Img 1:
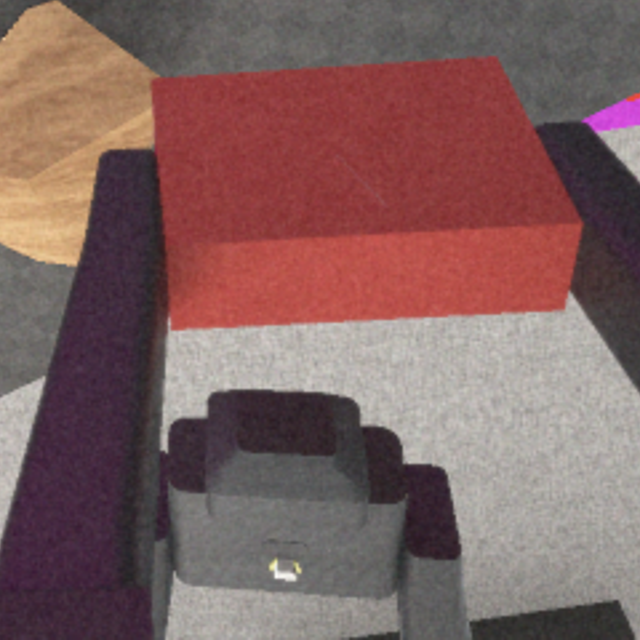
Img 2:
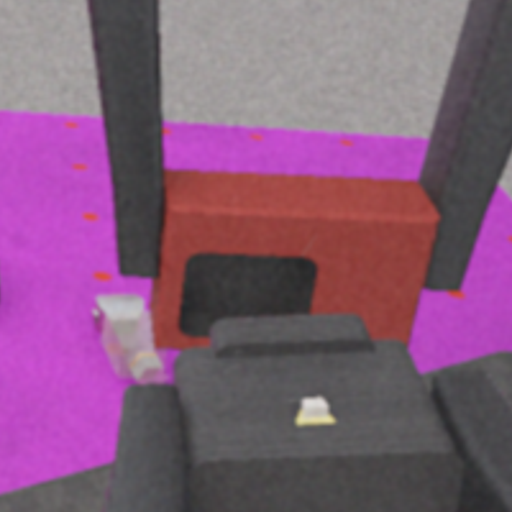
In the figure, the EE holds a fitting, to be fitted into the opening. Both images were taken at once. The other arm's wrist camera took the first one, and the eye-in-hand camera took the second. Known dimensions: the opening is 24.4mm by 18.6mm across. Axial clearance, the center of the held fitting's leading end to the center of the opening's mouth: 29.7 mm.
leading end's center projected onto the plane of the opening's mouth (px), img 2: [252, 249]

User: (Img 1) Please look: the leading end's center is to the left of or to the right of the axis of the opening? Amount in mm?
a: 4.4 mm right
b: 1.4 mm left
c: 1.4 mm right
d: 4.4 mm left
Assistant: c

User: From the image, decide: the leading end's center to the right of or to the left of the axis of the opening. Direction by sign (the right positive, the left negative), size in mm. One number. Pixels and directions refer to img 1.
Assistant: 1.4
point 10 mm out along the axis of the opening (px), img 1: [277, 270]
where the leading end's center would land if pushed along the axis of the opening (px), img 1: [287, 279]
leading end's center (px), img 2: [279, 343]
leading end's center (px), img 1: [285, 421]
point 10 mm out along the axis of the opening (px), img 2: [254, 328]

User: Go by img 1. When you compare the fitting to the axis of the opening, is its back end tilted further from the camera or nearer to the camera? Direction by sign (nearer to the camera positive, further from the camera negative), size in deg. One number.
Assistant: 0

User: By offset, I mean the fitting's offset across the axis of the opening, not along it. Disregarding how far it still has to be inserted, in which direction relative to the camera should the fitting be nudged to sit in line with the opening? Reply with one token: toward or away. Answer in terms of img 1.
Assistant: away

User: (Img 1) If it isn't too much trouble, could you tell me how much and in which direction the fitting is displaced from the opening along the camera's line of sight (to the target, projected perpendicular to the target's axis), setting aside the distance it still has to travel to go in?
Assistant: 10.3 mm toward the camera

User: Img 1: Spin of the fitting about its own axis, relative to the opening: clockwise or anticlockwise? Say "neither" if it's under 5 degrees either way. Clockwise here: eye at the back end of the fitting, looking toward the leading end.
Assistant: anticlockwise

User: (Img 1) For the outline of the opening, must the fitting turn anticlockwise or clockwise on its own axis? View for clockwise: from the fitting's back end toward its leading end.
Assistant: clockwise
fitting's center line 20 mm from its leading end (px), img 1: [283, 502]
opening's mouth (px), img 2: [246, 297]
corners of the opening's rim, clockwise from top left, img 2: [185, 251], [320, 257], [305, 342], [176, 336]
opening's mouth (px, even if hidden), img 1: [277, 220]
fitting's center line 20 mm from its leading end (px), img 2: [304, 425]
